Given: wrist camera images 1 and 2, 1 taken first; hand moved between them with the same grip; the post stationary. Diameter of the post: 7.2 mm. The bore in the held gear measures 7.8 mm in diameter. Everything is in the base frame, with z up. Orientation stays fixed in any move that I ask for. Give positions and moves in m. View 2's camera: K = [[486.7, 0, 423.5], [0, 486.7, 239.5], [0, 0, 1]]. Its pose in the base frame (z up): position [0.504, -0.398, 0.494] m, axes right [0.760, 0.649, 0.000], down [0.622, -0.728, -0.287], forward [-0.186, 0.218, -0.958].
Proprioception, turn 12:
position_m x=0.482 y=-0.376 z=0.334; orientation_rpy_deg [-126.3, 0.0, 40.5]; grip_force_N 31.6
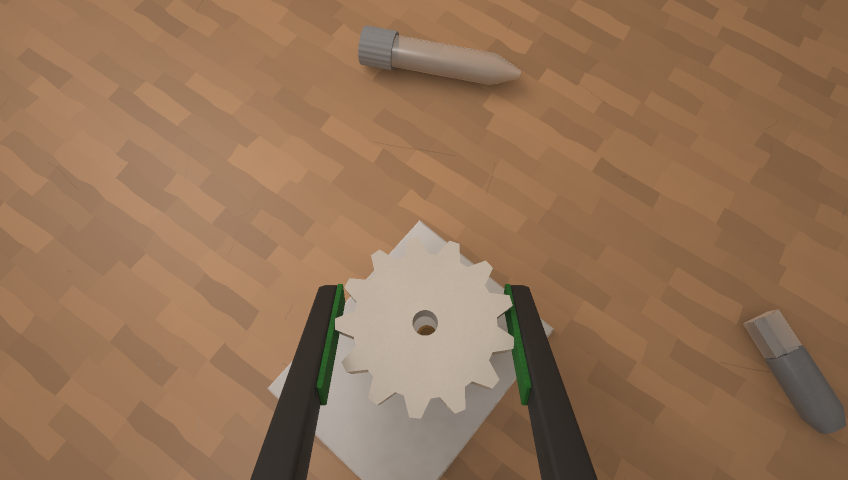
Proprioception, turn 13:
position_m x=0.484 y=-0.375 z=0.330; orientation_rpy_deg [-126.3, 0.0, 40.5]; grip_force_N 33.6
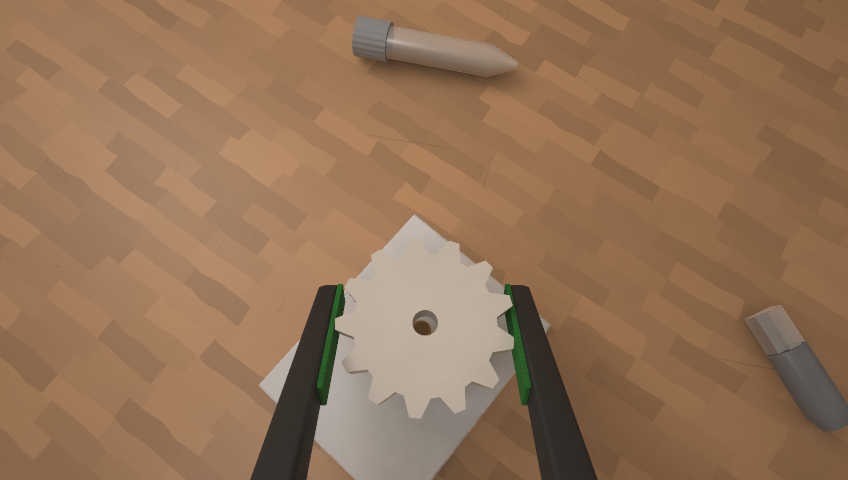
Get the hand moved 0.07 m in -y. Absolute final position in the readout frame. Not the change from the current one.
x=0.484 y=-0.445 z=0.330
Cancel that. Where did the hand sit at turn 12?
x=0.482 y=-0.376 z=0.334
